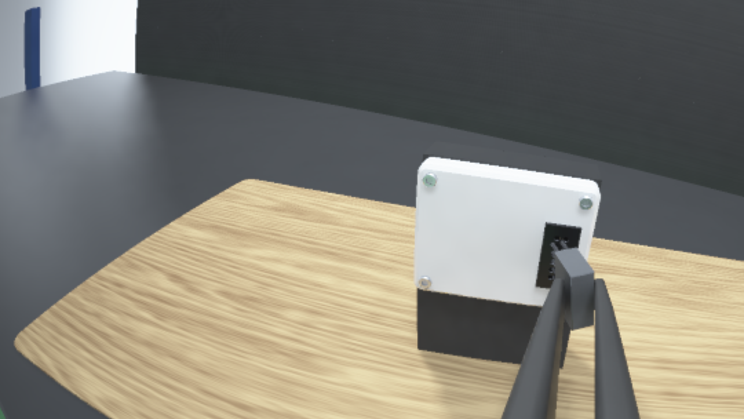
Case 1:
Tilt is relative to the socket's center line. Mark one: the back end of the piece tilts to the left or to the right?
right

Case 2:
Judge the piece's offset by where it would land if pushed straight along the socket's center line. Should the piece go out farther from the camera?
Yes

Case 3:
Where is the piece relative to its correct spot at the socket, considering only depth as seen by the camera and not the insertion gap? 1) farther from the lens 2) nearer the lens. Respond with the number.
2

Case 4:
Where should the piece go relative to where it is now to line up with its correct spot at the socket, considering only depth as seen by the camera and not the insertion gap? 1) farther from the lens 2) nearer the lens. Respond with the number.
1

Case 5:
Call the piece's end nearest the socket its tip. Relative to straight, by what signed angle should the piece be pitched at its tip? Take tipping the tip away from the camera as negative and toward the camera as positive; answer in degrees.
-3.9°

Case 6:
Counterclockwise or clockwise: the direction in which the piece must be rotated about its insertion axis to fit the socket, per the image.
clockwise

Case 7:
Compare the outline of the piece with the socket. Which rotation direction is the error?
Counterclockwise

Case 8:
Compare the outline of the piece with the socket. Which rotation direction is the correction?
Clockwise
